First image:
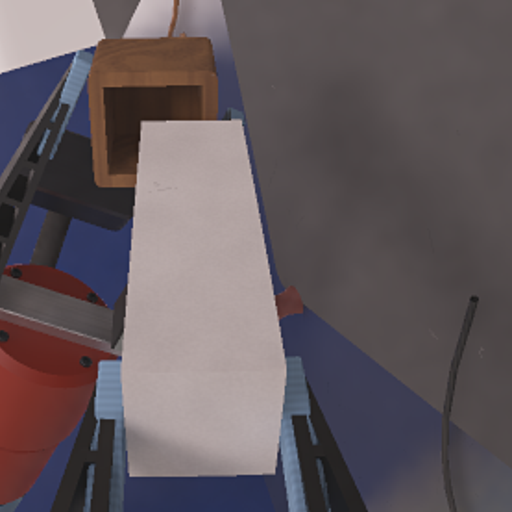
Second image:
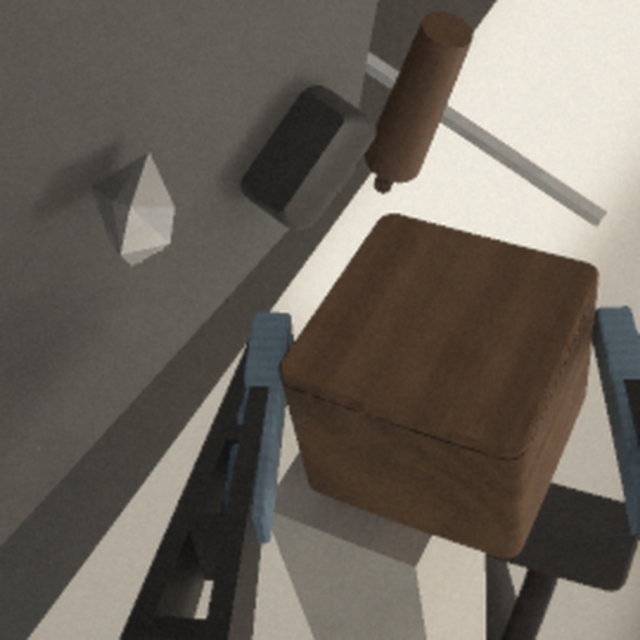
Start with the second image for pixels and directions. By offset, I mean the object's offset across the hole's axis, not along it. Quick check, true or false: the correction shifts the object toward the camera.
False
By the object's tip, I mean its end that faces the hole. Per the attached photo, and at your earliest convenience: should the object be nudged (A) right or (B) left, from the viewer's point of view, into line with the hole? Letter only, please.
A
